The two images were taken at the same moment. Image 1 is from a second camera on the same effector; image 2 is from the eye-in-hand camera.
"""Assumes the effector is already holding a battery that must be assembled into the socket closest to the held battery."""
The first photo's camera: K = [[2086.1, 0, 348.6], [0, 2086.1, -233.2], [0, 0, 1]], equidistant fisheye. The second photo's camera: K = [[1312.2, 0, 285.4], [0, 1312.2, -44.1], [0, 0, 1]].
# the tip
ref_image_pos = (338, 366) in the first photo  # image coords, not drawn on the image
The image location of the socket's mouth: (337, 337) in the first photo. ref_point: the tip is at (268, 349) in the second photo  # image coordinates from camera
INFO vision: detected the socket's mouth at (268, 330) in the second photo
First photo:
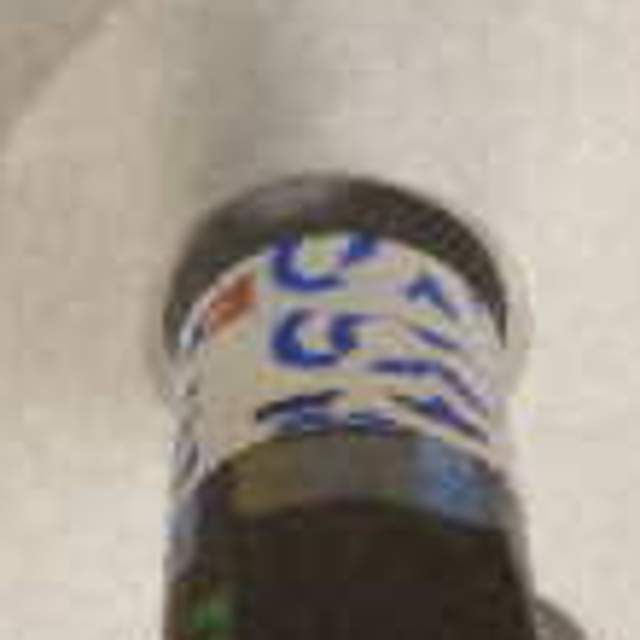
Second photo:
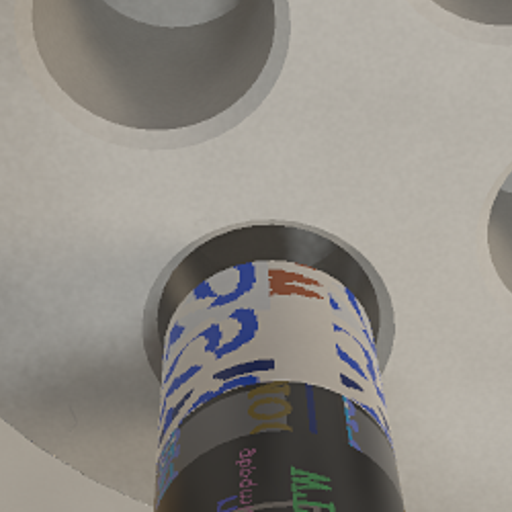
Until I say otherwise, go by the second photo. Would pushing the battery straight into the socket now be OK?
Yes. It's lined up and straight, so guide it straight in.
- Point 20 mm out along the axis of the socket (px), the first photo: (345, 492)
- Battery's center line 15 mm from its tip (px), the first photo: (344, 487)
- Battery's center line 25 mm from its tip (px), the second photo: (277, 494)
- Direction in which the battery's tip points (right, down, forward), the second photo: [-0.05, -0.33, 0.94]
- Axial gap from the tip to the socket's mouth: 4 mm
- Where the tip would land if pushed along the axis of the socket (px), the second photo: (268, 330)
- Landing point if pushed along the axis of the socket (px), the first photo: (337, 338)

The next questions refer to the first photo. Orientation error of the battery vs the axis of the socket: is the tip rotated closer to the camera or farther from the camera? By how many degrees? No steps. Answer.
Closer, 1.7°
